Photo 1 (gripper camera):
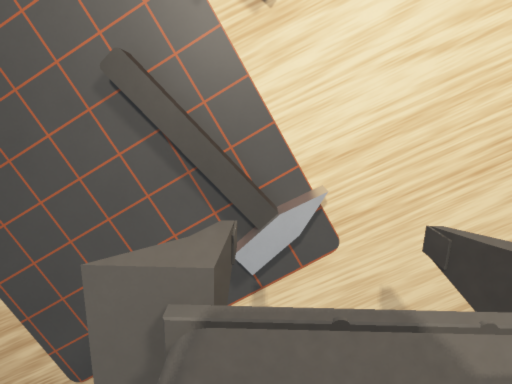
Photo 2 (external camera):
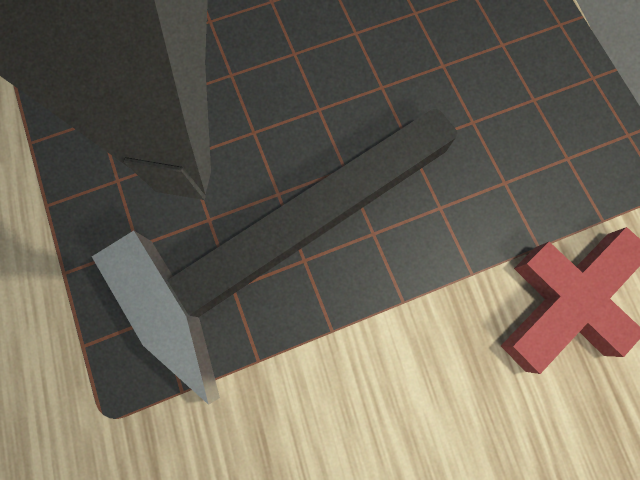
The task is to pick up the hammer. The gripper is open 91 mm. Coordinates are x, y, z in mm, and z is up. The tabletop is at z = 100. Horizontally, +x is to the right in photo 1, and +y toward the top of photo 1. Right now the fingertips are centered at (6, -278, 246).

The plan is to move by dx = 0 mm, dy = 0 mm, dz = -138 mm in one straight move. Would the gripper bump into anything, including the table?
Yes

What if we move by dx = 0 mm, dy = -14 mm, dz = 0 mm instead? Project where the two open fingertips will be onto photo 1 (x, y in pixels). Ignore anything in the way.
(237, 259) and (420, 264)

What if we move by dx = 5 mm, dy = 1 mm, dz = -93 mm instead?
(250, 189) and (369, 192)
